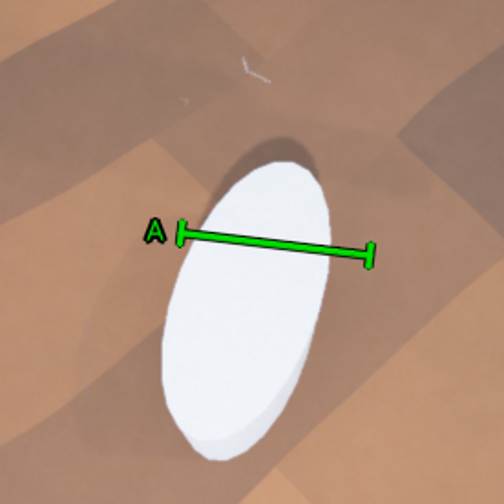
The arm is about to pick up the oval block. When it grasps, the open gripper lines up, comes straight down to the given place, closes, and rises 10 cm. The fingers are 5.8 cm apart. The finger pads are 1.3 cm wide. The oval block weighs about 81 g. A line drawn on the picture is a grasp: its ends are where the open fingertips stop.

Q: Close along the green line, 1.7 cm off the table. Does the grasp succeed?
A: Yes
